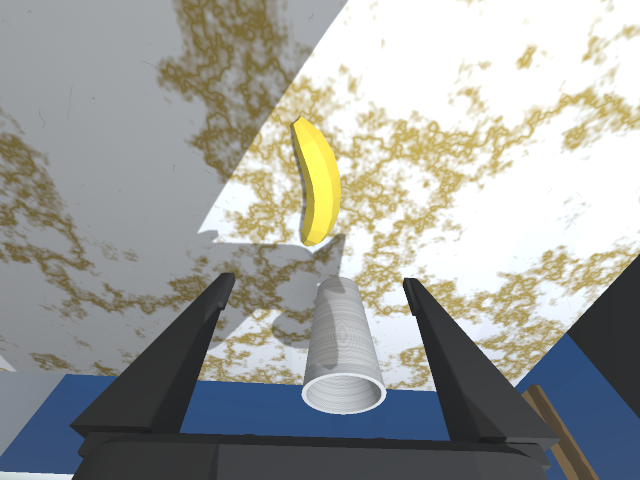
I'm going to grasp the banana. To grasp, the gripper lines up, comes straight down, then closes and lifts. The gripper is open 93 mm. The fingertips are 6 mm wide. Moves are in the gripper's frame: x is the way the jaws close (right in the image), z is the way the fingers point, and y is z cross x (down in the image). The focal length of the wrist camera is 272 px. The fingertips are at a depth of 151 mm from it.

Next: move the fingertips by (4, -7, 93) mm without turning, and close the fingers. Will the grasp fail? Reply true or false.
false
